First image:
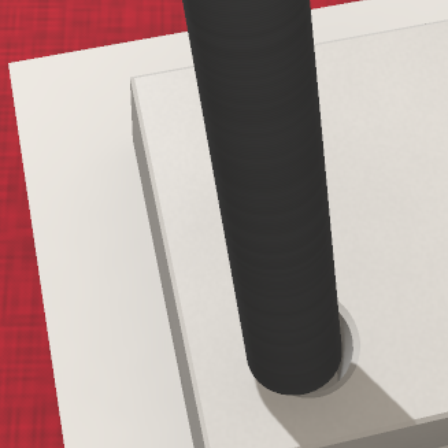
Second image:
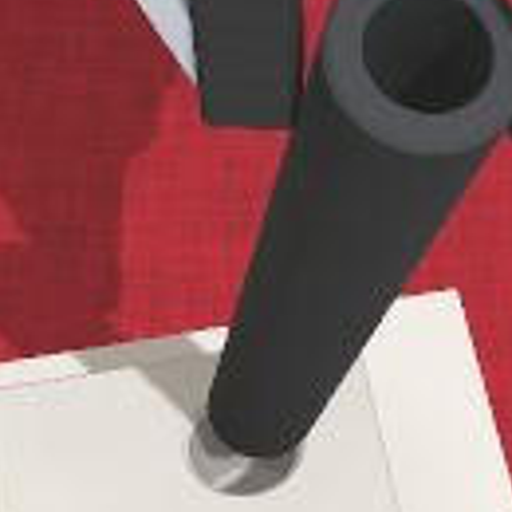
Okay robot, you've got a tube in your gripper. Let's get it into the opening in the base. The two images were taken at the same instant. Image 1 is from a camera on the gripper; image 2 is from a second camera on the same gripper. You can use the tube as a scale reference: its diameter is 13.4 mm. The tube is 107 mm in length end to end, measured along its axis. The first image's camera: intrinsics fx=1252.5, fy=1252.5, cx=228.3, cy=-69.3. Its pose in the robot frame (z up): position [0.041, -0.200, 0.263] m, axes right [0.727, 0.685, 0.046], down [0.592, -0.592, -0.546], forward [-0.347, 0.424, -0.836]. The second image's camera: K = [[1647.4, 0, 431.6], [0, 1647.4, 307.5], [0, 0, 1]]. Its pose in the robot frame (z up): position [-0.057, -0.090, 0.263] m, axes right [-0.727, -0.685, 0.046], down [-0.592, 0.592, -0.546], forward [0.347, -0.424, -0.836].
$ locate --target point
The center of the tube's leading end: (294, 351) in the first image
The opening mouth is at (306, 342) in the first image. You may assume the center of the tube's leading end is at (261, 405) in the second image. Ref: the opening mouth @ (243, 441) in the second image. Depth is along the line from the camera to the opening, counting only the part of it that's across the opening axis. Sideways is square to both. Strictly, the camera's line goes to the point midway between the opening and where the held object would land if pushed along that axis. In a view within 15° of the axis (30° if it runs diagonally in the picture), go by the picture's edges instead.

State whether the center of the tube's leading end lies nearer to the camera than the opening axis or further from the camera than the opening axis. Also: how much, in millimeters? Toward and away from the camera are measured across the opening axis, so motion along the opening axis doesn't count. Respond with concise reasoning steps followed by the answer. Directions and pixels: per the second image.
The second image: leading end at (261, 405), opening at (243, 441)
The first image: leading end at (294, 351), opening at (306, 342)
Let g be the gap along the axis, d the offset away from the second image's camera, and s the offset to the right in the second image
s ≈ 2.6 mm
In the second image it looks 4.1 mm out along the axis: 0.48 g + 0.88 d - 0.01 s = 4.1
In the first image it looks -1.8 mm out along the axis: 0.28 g - 0.83 d - 0.48 s = -1.8
Solving: g = 4.6 mm, d = 2.2 mm
Answer: further, 2.2 mm
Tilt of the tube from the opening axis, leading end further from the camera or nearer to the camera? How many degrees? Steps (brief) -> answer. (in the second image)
Leading end at (261, 405)
50 mm back along its center line: (312, 297)
If it were straight, that would be at (240, 152)
The difference has a component of 133.1 px nearer to the camera
At about 8.42 px/mm, that's 133.1 / 8.42 = 15.8 mm
Its top leans asin(15.8 / 50) = 18° that way, so its leading end points further from the camera
Answer: further, 18 degrees
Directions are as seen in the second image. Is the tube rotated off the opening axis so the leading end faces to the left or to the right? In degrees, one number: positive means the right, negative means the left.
-6
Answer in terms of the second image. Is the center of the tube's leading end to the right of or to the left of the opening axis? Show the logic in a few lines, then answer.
Leading end at (261, 405), opening at (243, 441)
Gap along the axis ≈ 4.7 mm
Pushed straight in, it lands at (263, 424)
Its miss has a component of 21.3 px to the right
Scale that way ≈ 8.04 px/mm
Offset = 21.3 / 8.04 = 2.6 mm
Answer: right
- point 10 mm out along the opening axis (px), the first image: (313, 322)
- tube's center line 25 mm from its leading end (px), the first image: (279, 241)
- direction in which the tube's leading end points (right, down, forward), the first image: [0.11, 0.77, 0.63]
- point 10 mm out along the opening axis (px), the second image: (239, 401)
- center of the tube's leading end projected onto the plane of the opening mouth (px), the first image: (291, 360)
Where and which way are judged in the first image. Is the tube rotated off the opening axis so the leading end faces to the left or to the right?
right
